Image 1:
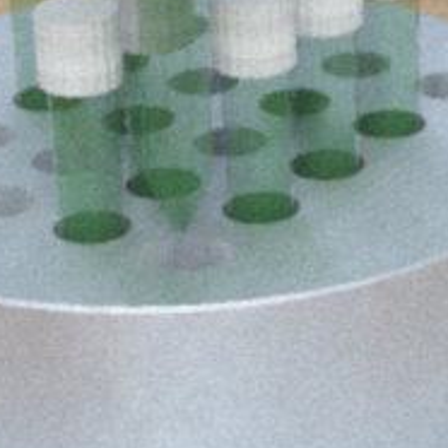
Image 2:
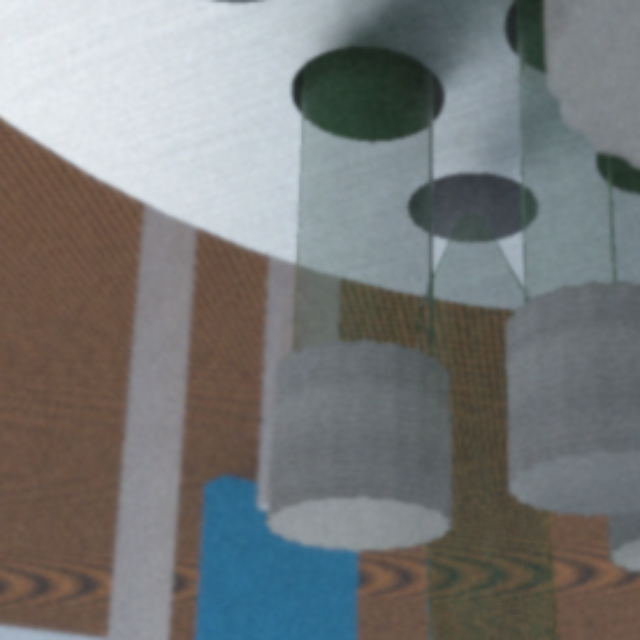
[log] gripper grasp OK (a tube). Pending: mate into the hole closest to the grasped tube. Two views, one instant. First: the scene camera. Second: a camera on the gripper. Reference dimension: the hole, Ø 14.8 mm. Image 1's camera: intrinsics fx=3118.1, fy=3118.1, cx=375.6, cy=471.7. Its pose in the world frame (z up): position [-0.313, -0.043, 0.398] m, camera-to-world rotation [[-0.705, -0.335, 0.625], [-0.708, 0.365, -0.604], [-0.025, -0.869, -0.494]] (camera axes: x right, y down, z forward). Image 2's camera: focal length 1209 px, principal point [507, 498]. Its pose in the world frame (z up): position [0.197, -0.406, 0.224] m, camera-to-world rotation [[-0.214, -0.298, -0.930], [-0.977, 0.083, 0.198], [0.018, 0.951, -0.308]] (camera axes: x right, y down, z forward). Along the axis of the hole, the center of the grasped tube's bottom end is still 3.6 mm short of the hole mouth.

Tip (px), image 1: [180, 229]
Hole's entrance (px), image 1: [191, 253]
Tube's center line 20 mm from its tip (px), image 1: [177, 127]
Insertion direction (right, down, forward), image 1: [0.03, 0.87, 0.49]
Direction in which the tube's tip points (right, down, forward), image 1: [0.00, 0.89, 0.46]
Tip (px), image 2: [471, 222]
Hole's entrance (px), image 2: [473, 209]
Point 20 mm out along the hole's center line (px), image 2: [475, 372]
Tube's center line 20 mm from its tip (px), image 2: [480, 390]
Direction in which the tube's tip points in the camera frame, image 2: [-0.06, -0.94, 0.32]
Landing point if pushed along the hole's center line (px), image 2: [470, 193]
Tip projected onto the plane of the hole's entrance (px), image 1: [181, 247]

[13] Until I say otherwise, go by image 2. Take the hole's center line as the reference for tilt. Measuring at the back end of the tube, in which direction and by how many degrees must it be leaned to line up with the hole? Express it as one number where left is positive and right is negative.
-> +2°

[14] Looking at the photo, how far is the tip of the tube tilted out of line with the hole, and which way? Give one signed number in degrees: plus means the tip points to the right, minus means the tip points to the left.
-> -2°

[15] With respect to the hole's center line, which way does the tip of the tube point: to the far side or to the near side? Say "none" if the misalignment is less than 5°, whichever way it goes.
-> none

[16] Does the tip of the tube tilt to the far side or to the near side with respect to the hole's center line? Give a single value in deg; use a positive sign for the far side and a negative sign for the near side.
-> +1

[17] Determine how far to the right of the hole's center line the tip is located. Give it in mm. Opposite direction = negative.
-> 0

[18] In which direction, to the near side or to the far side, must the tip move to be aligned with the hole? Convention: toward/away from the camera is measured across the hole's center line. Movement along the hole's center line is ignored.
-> Far side

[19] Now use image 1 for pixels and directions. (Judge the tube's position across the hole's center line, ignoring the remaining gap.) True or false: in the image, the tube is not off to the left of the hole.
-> False

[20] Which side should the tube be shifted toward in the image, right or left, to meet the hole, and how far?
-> Right, 2 mm
